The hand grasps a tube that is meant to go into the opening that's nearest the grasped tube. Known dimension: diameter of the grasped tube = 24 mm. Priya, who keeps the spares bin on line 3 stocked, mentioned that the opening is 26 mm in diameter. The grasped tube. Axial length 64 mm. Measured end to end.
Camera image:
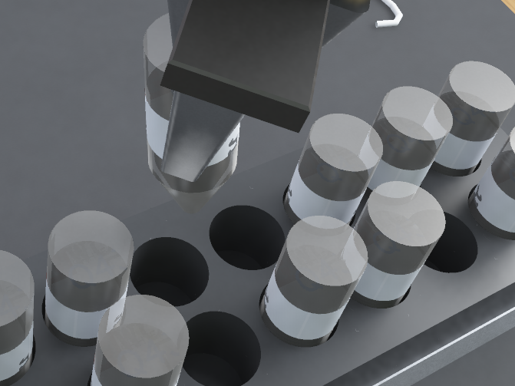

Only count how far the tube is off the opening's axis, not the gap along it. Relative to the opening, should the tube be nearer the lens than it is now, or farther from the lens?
Farther
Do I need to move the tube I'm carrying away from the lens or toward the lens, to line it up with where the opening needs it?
I need to move it away from the lens.
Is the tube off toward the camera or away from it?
toward
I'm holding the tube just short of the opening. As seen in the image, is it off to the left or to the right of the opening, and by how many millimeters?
To the right, 2 mm
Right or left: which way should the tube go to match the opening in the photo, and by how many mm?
Left, 2 mm
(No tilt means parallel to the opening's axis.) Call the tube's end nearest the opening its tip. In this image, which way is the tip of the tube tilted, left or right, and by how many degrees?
Right, 7.6 degrees
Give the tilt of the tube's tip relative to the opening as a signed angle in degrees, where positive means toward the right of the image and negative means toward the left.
+7.6°
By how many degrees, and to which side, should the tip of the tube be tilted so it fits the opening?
7.6° to the left
